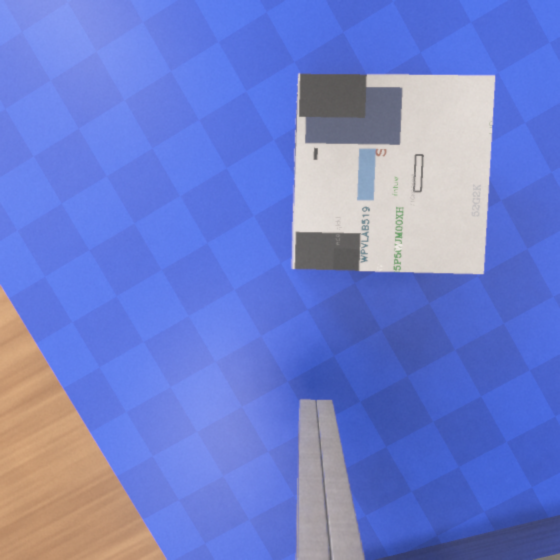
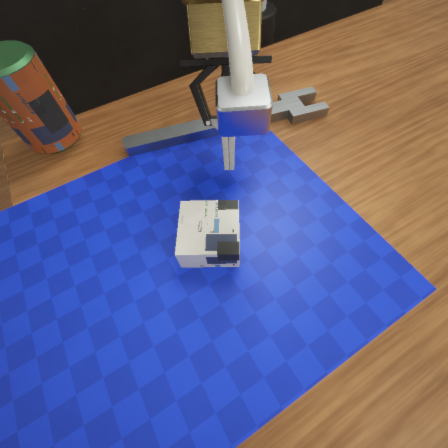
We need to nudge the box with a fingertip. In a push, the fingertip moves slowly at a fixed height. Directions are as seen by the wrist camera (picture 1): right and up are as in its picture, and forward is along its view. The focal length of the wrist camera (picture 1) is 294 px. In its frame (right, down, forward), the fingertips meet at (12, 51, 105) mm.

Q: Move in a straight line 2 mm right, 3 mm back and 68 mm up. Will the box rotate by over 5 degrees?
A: Yes.

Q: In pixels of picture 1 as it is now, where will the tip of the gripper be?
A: (319, 231)

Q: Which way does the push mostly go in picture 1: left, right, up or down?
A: up

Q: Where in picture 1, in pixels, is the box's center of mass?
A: (376, 188)

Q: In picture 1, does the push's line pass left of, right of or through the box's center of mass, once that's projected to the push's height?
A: Left of it
